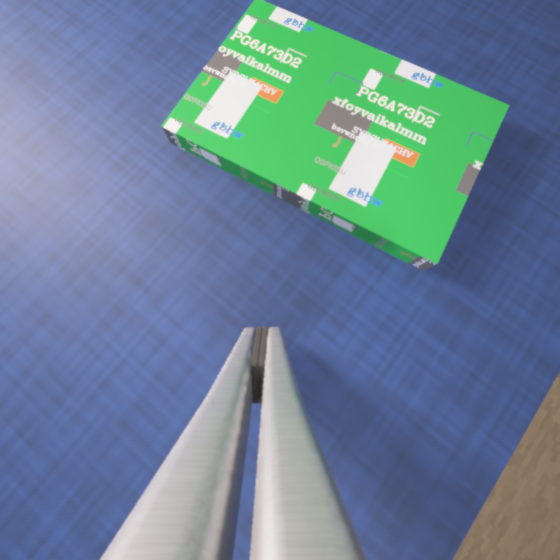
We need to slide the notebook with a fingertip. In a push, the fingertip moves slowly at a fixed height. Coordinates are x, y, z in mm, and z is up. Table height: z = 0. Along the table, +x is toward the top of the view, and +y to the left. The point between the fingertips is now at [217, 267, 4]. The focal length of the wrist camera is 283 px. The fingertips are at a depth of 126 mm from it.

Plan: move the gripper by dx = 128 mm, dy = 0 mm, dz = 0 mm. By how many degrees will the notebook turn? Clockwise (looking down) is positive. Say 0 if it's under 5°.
32

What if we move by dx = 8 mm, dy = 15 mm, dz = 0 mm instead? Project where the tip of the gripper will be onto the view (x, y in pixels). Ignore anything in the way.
[229, 324]
